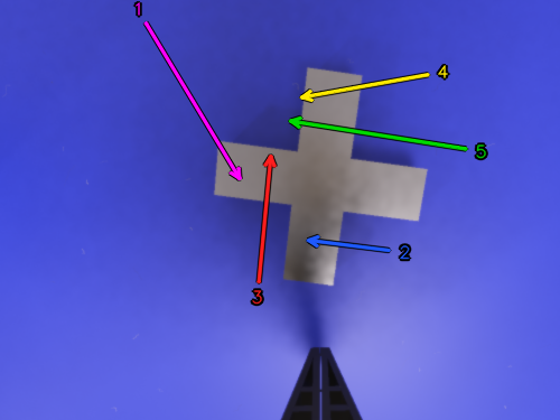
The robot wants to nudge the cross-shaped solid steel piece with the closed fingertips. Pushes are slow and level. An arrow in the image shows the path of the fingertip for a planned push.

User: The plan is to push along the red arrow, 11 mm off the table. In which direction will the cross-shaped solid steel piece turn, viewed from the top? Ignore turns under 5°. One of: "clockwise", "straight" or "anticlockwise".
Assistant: clockwise
